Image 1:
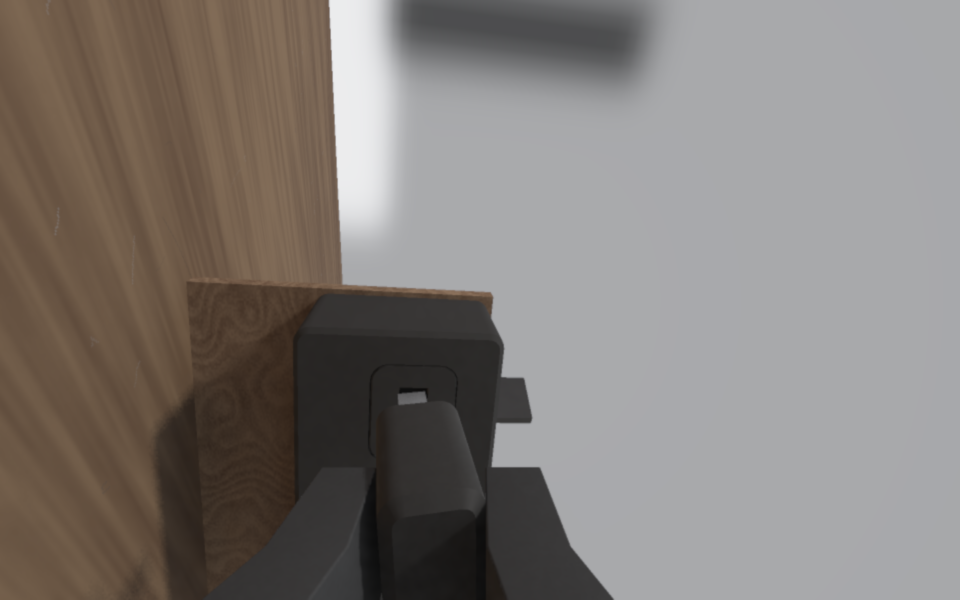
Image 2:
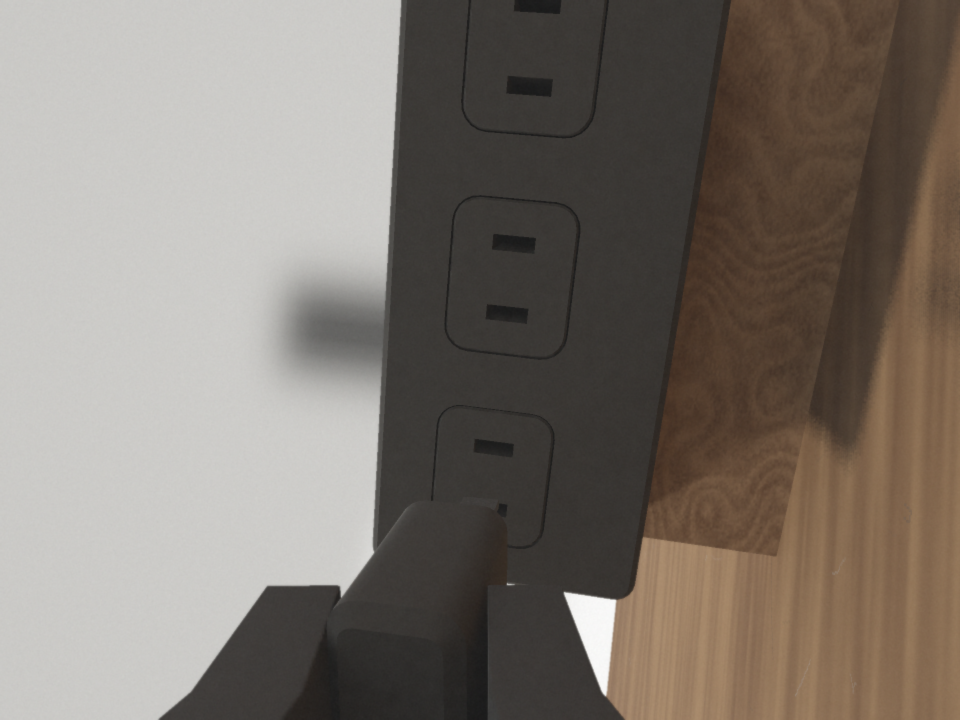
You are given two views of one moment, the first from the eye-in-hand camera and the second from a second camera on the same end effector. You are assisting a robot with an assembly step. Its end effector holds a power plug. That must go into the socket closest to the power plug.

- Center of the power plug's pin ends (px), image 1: (412, 418)
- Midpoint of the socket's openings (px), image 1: (412, 414)
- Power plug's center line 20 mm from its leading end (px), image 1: (419, 469)
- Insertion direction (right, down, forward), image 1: [-0.13, -0.27, 0.95]
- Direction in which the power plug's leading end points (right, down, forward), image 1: [-0.20, -0.29, 0.94]
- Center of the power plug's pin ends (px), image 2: (481, 534)
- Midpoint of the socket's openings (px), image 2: (490, 478)
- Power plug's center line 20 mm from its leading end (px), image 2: (454, 595)
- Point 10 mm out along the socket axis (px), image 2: (483, 501)
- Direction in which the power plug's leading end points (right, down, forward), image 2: [0.21, -0.22, 0.95]
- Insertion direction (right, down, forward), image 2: [0.14, -0.24, 0.96]
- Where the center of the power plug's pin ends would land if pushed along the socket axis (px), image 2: (489, 504)
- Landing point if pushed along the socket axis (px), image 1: (412, 395)

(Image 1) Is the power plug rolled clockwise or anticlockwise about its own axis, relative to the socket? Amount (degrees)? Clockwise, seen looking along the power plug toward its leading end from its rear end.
5.2° anticlockwise

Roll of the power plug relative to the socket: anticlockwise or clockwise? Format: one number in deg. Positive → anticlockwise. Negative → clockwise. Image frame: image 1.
5.2

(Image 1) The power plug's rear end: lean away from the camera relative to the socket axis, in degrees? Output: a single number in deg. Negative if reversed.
1.0

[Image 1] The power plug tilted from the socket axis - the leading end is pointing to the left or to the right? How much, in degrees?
4.0° left

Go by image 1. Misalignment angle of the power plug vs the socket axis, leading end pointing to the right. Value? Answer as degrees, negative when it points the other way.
-4.0

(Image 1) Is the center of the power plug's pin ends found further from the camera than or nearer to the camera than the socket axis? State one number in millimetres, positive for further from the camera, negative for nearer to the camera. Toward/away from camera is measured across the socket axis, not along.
-5.5
